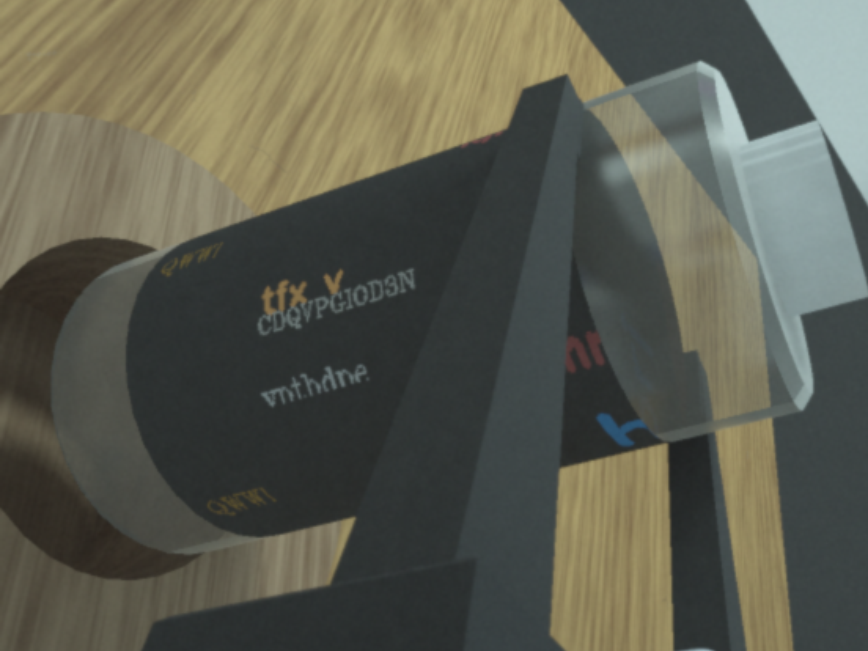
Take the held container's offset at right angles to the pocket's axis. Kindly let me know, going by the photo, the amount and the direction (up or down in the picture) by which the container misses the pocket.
Down, 2.2 mm
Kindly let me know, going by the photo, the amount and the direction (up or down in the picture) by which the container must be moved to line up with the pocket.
Up, 2.2 mm
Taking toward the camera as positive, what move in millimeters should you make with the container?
4.8 mm
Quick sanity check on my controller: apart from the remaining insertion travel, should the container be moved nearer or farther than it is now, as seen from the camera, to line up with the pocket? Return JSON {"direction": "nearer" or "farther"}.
{"direction": "nearer"}
